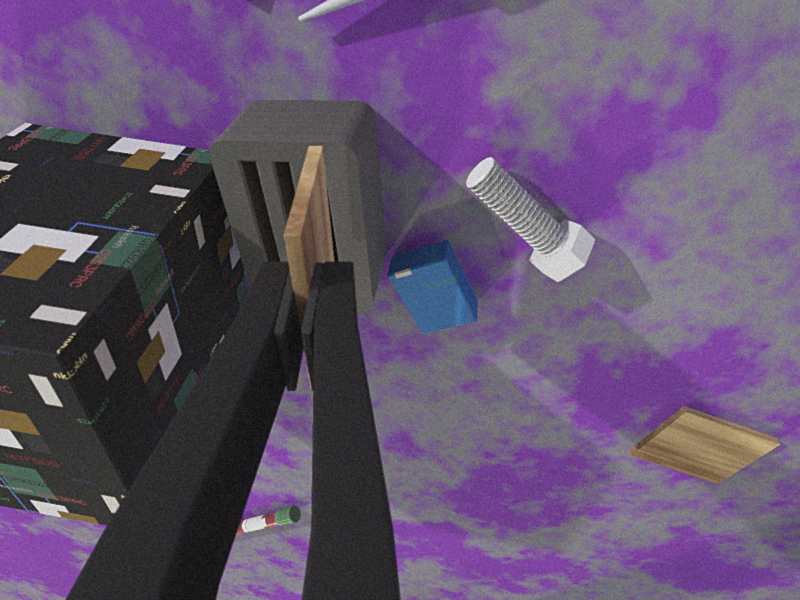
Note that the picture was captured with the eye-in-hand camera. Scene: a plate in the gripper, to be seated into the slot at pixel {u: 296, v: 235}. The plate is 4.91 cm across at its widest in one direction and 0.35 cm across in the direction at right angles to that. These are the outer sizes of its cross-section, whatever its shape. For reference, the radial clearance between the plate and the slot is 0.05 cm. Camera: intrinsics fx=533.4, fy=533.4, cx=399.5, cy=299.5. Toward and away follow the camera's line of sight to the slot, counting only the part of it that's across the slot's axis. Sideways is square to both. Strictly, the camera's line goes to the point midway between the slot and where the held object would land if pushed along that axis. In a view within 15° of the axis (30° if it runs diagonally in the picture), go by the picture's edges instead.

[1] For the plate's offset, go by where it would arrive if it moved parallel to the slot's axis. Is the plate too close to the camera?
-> Yes.

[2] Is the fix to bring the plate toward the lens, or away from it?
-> Away from the lens, 15.1 mm.

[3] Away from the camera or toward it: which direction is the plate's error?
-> Toward the camera.

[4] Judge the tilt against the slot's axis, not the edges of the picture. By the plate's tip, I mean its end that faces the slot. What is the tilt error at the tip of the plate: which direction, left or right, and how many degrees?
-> Left, 7.1°

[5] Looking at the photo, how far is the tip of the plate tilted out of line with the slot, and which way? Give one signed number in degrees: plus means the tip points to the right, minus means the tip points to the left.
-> -7.1°

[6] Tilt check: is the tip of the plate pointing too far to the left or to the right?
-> left

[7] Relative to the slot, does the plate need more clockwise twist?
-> No.

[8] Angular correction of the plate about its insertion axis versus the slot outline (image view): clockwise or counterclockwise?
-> counterclockwise

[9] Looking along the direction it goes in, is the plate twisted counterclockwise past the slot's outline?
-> No.

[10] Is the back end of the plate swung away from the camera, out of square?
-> No

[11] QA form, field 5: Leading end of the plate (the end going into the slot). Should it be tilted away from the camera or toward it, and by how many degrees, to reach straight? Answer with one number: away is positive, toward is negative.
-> -3.9°

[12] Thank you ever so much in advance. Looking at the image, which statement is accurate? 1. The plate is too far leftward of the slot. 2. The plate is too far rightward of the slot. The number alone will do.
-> 2

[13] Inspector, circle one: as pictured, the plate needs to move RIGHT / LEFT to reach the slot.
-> Left
